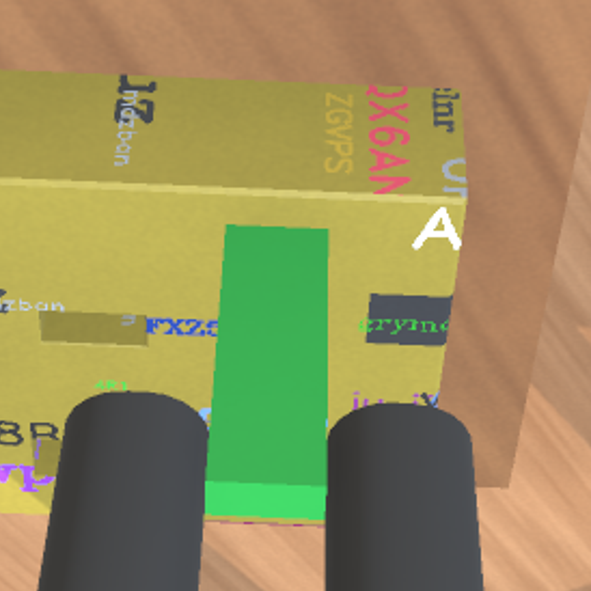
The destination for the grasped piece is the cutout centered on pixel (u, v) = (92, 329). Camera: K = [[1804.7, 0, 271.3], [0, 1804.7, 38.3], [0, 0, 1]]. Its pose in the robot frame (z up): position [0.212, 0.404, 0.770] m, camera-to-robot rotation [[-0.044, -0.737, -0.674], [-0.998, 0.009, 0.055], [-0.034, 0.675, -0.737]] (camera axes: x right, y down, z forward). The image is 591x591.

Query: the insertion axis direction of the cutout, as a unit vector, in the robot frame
[0.00, 0.00, -1.00]
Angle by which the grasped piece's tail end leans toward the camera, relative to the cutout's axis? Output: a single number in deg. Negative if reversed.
8
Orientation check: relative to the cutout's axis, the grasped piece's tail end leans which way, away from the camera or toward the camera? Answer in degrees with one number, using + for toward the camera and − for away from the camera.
8
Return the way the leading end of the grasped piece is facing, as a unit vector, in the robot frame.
[-0.14, 0.01, -0.99]
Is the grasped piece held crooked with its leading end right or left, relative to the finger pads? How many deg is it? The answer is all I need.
0°
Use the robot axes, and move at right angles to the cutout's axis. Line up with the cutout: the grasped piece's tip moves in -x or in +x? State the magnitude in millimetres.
-x, 15.7 mm
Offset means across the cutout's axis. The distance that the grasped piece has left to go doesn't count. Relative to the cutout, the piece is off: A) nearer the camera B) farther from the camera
A
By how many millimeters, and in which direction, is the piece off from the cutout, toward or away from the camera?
18.2 mm toward the camera
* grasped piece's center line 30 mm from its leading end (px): (265, 486)
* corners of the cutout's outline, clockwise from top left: (38, 311), (144, 316), (146, 347), (41, 342)
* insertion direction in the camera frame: [0.03, -0.68, 0.74]
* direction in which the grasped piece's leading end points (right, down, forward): [0.03, -0.57, 0.82]
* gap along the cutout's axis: 2.1 mm
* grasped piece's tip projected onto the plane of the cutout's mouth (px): (277, 226)
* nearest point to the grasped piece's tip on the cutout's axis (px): (90, 345)
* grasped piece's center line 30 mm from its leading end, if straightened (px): (264, 518)
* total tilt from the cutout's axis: 8°
